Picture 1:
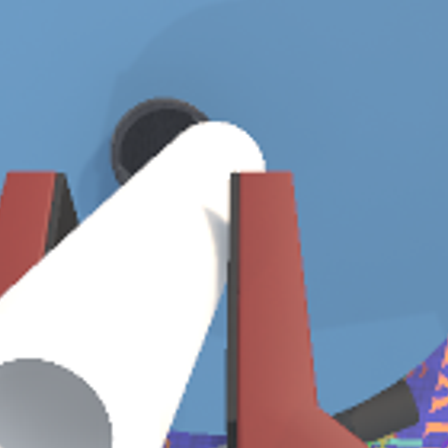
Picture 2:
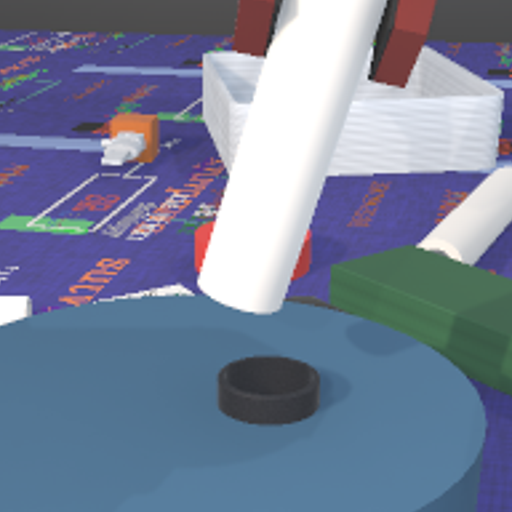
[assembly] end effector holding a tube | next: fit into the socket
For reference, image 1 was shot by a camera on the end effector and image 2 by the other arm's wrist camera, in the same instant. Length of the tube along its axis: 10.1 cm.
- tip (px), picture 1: [214, 172]
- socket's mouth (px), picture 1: [167, 156]
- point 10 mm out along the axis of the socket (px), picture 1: [173, 164]
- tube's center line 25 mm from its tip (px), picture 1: [192, 203]
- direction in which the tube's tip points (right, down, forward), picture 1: [0.09, -0.21, 0.97]
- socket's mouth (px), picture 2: [268, 375]
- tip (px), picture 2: [239, 293]
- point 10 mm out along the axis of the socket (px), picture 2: [269, 332]
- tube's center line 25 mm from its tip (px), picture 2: [276, 178]
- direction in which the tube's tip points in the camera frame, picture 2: [-0.27, 0.84, 0.47]
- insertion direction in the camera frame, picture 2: [0.02, 0.88, 0.47]
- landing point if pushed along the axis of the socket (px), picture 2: [238, 374]
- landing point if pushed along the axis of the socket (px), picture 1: [199, 155]
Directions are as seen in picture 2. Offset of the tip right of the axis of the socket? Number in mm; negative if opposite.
-6
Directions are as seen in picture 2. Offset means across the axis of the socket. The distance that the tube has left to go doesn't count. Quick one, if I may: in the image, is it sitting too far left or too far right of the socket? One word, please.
left
